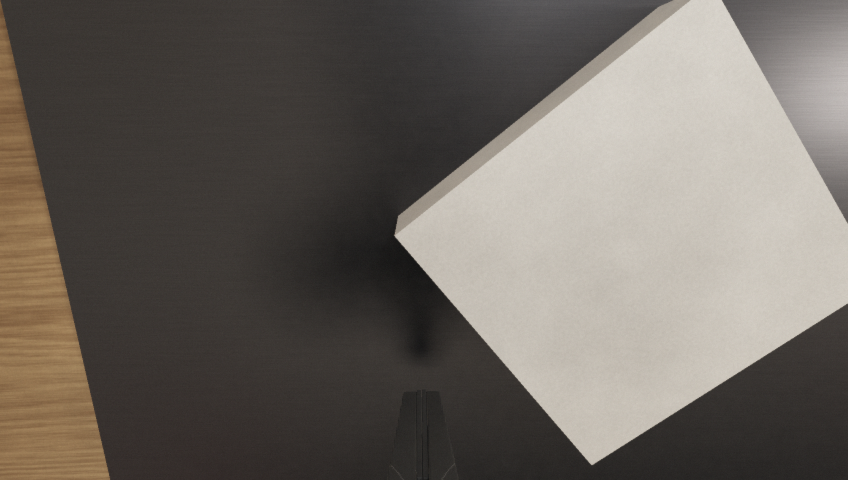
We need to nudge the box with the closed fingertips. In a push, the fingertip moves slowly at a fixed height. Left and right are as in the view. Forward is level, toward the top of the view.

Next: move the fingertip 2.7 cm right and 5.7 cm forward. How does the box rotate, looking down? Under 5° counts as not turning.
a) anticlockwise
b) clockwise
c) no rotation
b

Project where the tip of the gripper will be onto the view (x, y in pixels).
[519, 218]
